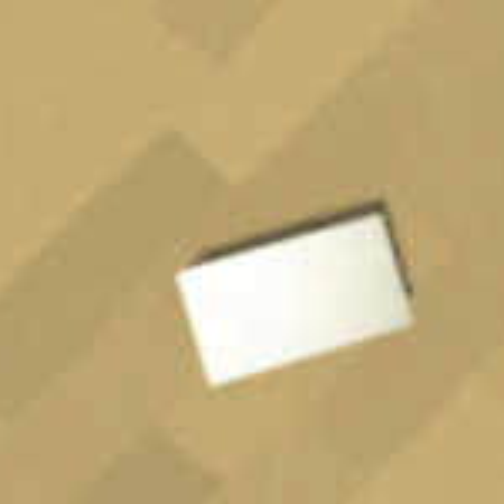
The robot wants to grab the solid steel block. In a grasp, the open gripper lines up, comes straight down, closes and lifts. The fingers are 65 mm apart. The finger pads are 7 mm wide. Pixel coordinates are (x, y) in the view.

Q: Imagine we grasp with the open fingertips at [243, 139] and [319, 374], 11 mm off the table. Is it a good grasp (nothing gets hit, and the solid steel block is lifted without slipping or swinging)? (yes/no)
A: yes
